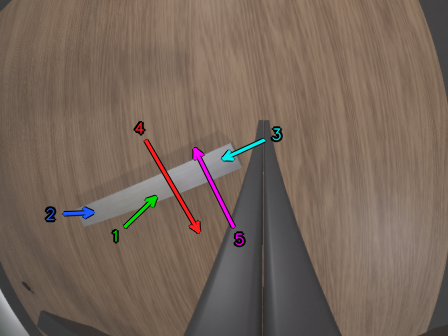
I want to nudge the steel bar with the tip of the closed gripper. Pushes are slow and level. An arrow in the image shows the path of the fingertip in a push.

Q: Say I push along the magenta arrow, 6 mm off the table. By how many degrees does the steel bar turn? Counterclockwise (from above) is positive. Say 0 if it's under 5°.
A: 15
